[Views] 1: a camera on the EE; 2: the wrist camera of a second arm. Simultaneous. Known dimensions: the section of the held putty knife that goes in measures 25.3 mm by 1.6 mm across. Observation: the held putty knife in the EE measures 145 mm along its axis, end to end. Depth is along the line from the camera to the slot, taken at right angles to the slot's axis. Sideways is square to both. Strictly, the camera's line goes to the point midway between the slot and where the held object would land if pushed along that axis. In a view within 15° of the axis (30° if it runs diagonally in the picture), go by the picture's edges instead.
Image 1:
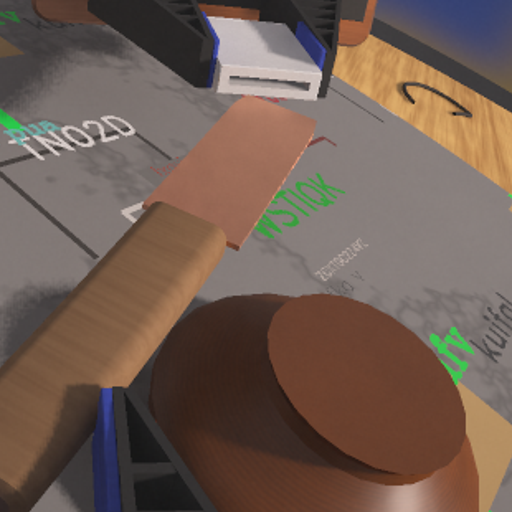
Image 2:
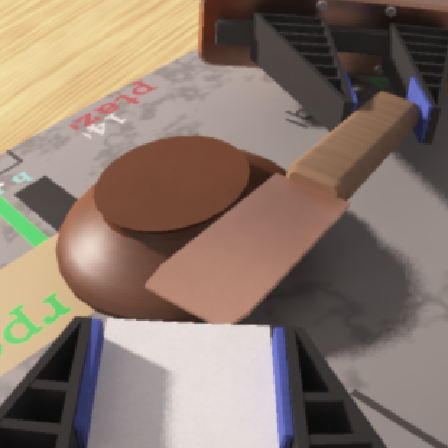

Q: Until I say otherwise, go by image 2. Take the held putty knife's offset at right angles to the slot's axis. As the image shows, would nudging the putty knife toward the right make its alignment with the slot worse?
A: No

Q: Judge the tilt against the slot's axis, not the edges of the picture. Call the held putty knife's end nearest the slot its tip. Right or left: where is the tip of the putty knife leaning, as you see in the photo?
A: left

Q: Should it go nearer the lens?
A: Yes

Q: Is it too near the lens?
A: No

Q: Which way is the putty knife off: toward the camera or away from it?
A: Away from the camera, 2.8 mm.

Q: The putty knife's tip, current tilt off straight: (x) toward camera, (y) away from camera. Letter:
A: x

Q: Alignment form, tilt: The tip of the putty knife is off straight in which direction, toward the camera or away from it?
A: The tip is off straight by 5° toward the camera.

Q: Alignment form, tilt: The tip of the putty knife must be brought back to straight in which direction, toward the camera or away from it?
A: The tip must be brought back 5° away from the camera.
